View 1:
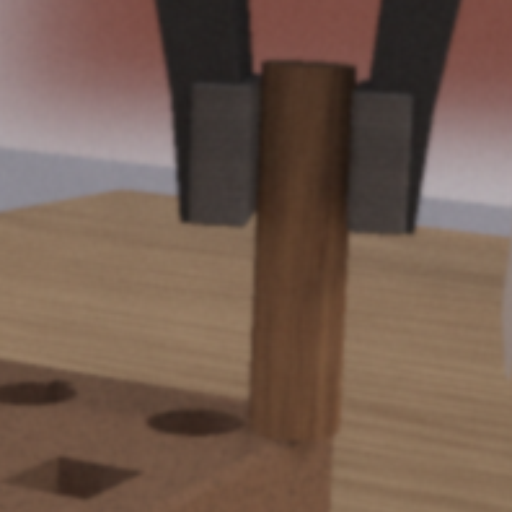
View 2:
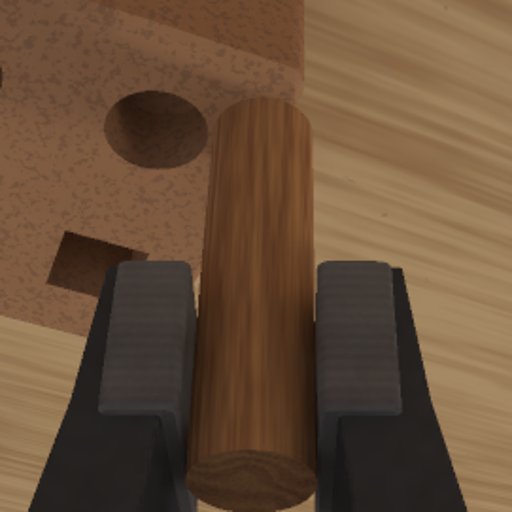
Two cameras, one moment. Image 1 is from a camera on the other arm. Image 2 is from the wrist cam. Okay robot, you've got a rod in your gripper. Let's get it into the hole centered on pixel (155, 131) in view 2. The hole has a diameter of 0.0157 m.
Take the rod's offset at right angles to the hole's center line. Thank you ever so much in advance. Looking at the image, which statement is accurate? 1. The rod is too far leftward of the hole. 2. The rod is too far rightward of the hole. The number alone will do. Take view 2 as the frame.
2
